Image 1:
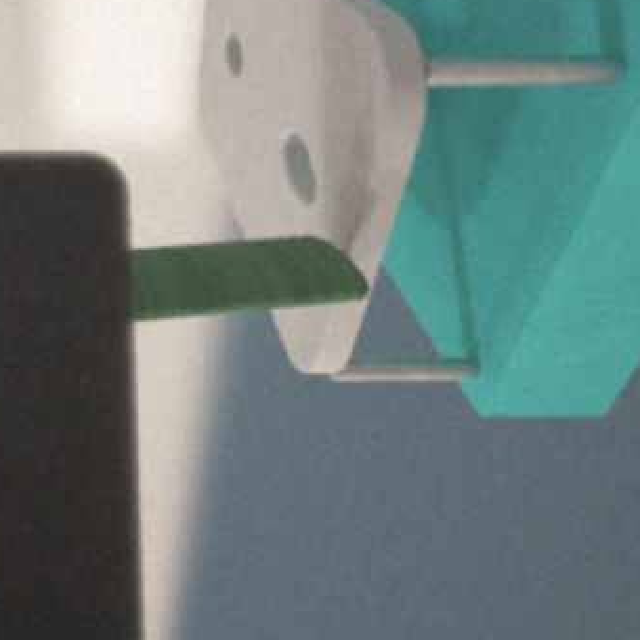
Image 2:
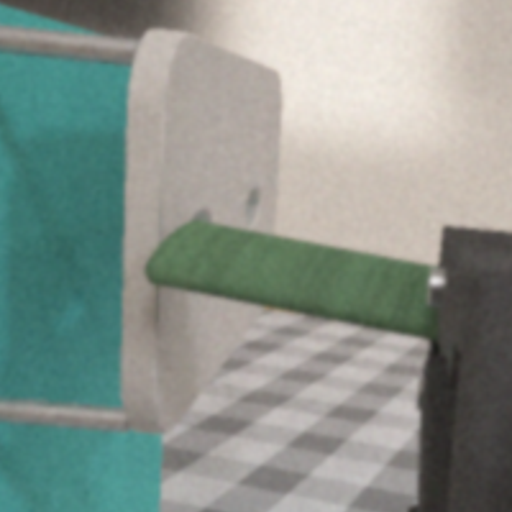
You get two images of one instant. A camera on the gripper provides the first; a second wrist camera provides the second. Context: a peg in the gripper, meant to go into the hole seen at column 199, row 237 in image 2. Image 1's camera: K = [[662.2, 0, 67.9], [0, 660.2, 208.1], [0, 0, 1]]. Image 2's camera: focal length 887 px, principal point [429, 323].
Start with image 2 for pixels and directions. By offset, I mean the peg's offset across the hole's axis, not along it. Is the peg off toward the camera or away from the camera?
toward the camera
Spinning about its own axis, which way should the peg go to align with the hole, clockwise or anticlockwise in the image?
It should go clockwise.
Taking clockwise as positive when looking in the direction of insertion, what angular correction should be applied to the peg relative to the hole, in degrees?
15°
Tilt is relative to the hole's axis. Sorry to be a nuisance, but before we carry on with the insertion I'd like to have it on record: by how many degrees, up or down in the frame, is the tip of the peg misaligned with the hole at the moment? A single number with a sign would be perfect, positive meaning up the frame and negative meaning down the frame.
+5°
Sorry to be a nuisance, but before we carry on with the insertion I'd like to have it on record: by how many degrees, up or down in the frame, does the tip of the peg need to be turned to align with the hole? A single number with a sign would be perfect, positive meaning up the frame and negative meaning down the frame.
-5°
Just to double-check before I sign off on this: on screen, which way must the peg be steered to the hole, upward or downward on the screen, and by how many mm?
Upward, 3.1 mm
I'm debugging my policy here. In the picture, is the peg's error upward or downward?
Downward
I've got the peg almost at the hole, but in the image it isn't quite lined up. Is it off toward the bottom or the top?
bottom
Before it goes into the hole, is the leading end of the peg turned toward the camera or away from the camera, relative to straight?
away
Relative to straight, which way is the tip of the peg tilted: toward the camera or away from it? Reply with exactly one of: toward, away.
away
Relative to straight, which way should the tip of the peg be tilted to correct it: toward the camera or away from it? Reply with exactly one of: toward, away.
toward
